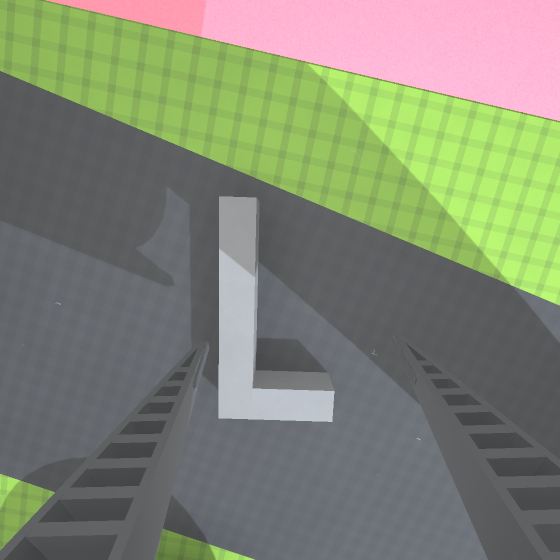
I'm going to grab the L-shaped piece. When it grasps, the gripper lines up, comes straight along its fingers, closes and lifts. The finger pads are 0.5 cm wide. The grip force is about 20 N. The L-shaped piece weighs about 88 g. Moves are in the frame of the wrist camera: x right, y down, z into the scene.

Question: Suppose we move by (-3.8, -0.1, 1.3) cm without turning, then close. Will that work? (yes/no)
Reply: yes
